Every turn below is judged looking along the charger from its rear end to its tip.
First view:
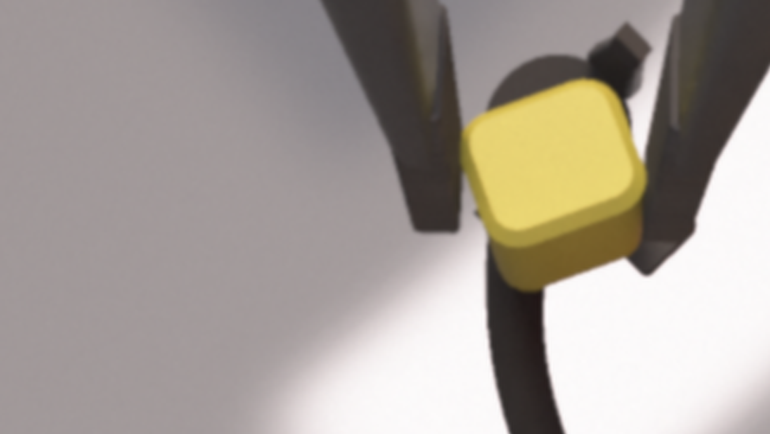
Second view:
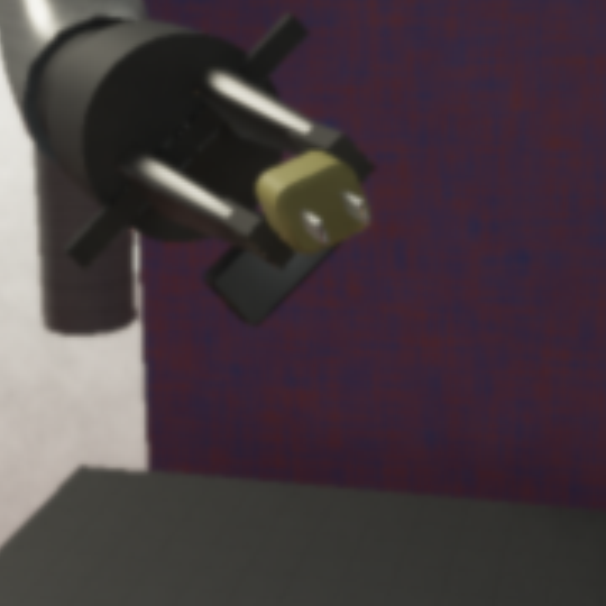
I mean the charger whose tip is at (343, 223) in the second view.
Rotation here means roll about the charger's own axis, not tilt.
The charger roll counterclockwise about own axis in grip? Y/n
Yes
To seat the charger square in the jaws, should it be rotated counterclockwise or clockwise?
Clockwise
